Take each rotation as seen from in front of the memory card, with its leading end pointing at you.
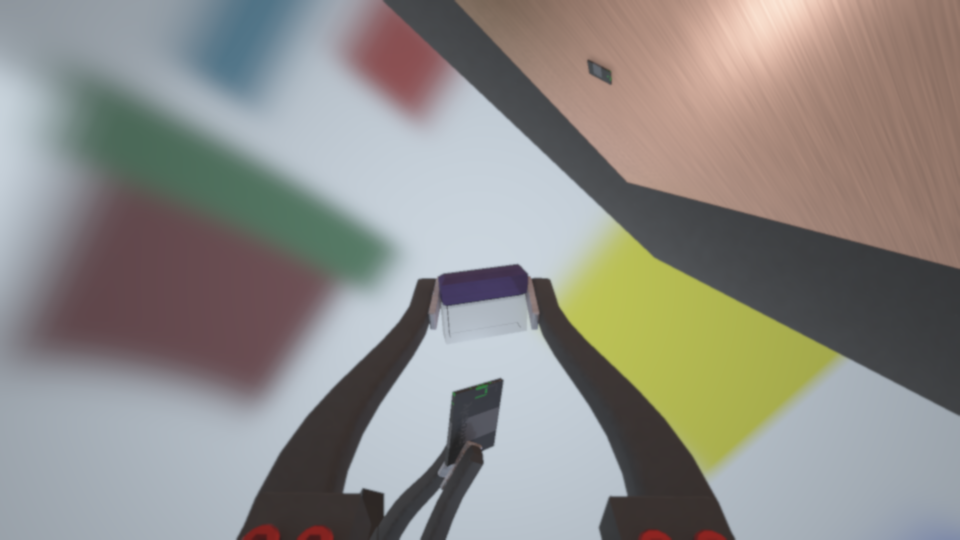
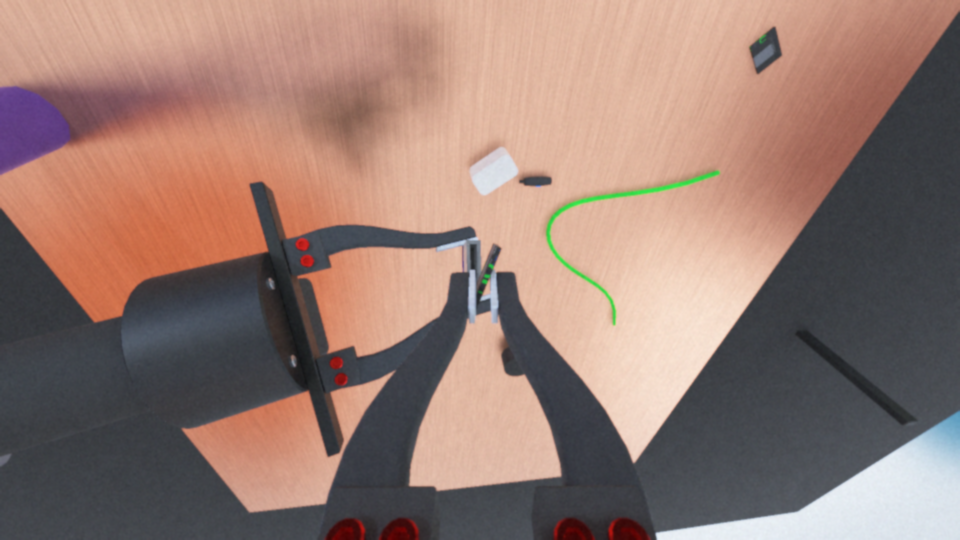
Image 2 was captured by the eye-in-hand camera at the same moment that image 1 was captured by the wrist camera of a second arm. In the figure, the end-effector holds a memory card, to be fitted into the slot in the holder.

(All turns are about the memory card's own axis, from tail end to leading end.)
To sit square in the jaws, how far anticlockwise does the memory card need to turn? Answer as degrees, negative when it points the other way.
-23

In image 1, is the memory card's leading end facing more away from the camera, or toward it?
toward

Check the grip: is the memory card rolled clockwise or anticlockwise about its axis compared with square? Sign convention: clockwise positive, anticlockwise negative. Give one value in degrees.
-23
